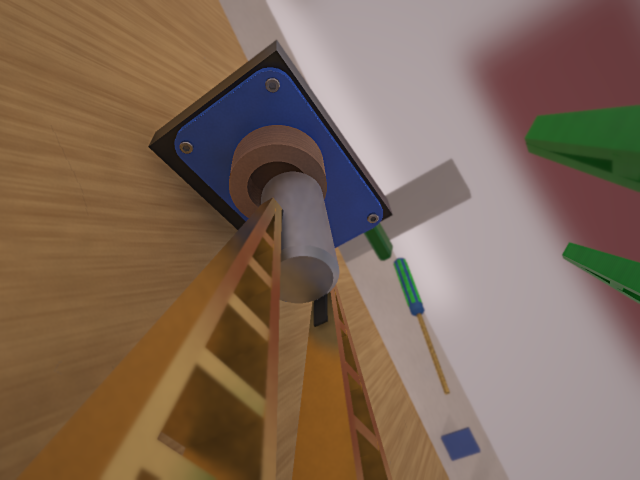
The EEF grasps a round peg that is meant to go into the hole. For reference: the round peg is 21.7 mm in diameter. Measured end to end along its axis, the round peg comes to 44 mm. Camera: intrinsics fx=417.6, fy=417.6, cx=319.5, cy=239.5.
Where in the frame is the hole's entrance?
(278, 188)
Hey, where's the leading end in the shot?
(291, 196)
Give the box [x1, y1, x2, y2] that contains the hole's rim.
[247, 161, 309, 213]
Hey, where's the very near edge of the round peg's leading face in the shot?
(291, 174)
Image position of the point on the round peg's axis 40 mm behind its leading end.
(300, 271)
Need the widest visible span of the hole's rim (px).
62 px
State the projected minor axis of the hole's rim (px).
52 px
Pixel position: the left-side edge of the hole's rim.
(247, 188)
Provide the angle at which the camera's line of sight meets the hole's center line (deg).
34°
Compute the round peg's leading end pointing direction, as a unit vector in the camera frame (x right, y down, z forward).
[-0.11, -0.61, 0.78]
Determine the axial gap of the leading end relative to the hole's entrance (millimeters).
1.9 mm
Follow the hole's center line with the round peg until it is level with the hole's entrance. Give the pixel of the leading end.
(291, 193)
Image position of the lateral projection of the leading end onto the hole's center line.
(278, 191)
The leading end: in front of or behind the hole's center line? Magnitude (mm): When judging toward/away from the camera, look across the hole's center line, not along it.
Behind, 1.9 mm
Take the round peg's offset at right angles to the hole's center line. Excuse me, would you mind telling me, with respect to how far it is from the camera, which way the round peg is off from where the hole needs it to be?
Too far from the camera
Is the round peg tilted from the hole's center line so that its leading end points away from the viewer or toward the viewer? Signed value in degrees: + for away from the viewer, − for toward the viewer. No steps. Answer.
3
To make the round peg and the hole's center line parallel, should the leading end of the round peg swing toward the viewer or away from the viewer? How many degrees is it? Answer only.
Toward, 3°
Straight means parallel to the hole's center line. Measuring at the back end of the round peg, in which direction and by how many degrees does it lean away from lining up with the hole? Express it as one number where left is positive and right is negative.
-2°
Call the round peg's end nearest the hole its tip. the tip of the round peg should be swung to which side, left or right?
right
